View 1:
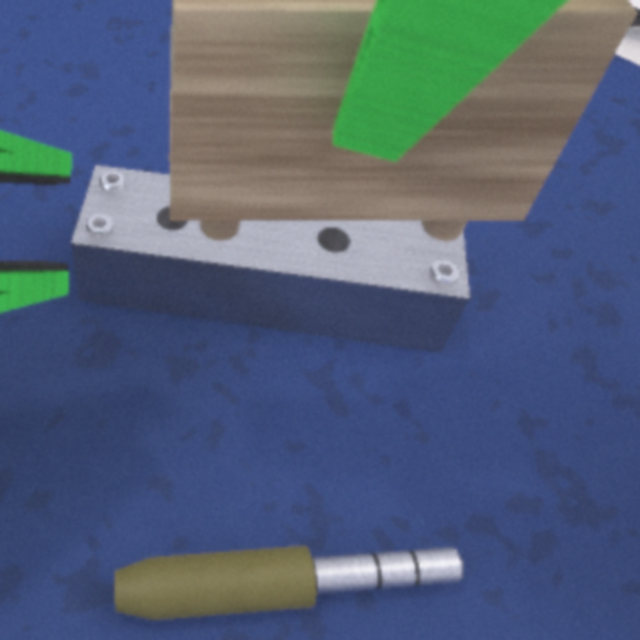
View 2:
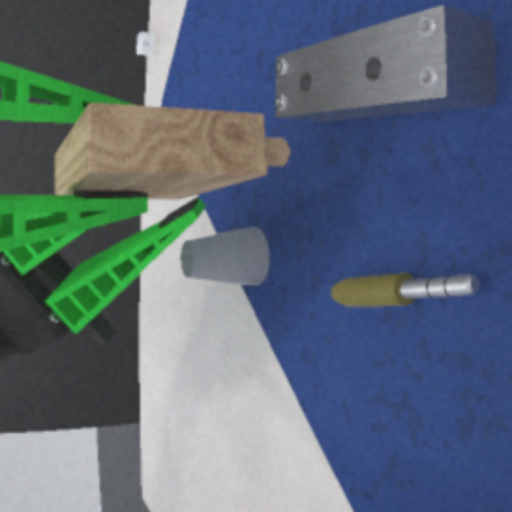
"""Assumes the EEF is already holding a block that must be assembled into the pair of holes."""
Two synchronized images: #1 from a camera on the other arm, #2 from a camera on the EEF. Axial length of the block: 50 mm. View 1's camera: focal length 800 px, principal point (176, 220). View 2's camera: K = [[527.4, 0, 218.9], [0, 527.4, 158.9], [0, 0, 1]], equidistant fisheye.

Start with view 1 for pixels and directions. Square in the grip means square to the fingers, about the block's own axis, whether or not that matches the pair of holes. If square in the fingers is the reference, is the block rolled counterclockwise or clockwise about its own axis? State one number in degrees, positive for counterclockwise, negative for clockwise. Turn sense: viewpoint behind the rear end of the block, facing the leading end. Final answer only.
10

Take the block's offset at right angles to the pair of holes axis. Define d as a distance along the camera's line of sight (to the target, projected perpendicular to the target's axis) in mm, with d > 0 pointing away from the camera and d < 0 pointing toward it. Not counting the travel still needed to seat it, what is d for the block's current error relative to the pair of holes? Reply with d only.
-30.3

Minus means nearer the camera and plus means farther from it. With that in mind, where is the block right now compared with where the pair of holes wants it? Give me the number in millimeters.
-30.3 mm

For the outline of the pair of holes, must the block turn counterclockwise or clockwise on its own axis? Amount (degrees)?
Clockwise, 10 deg

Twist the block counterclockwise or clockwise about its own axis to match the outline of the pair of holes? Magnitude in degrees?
Clockwise, 10 deg

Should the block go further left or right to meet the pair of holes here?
left
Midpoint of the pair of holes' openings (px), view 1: (252, 228)
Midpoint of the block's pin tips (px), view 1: (330, 227)
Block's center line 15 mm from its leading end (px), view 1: (346, 167)
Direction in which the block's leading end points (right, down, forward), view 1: [-0.02, 0.64, 0.77]
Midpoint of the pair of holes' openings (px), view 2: (336, 76)
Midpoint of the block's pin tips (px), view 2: (247, 164)
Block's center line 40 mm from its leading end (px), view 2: (106, 161)
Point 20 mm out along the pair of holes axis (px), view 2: (287, 69)
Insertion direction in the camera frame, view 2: [0.91, 0.04, 0.41]
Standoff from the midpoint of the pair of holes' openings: 39.8 mm
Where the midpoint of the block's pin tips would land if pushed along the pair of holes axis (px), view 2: (358, 168)
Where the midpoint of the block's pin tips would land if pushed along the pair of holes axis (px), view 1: (298, 349)

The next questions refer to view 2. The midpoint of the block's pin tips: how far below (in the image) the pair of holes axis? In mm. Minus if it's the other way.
29.6

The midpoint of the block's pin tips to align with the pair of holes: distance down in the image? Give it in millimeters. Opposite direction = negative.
-29.6
